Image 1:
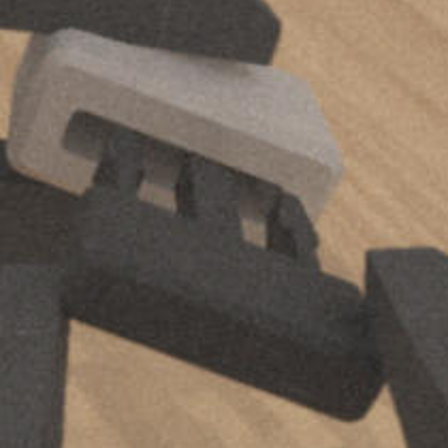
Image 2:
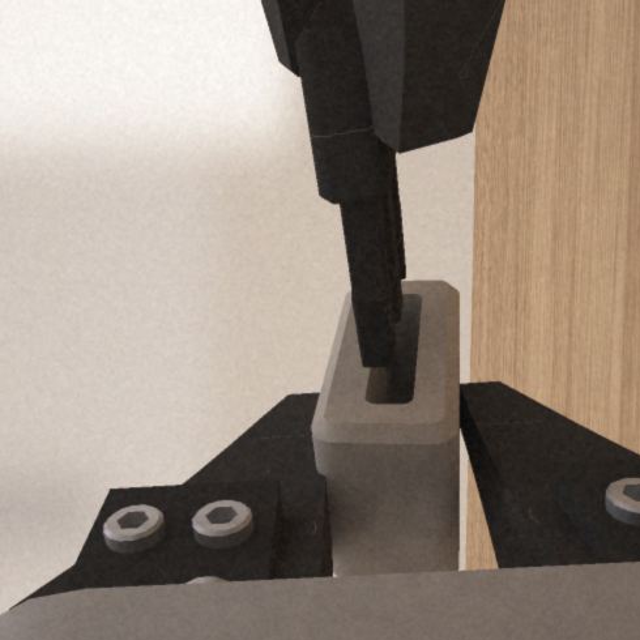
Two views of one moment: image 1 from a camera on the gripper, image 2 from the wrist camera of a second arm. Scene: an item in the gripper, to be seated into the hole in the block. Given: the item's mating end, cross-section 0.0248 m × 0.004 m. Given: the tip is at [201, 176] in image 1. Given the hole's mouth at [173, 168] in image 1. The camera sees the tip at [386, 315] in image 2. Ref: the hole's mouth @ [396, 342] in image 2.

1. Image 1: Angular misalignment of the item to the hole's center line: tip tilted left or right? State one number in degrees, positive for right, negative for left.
1

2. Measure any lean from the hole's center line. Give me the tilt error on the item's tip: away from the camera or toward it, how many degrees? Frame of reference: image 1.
Away from the camera, 4°

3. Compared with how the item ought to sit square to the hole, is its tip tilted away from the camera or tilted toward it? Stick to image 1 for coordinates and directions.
Away from the camera

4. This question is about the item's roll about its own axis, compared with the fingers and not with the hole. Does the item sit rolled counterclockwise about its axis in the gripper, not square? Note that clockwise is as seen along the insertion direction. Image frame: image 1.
No

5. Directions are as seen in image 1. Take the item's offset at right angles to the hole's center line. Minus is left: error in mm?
3 mm

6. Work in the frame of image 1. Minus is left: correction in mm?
-3 mm

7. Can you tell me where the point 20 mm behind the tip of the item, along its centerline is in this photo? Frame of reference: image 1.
[213, 254]

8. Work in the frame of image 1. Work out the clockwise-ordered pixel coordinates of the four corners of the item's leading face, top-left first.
[116, 123], [300, 197], [284, 227], [101, 155]

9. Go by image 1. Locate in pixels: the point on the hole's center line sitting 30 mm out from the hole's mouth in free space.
[197, 307]

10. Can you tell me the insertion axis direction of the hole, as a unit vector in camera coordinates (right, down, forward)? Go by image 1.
[0.00, -0.48, 0.88]

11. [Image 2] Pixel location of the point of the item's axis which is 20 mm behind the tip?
[368, 163]

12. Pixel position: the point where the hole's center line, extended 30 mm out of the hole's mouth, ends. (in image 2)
[383, 96]

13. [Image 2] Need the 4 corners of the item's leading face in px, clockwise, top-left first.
[377, 272], [406, 270], [396, 366], [361, 367]

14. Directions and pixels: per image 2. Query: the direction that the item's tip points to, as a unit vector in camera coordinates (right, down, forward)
[0.16, 0.80, 0.58]

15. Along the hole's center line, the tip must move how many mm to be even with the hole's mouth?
3 mm

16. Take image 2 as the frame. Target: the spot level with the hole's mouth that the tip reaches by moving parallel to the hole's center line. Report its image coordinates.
[387, 332]

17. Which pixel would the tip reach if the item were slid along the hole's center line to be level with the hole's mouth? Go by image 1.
[199, 166]
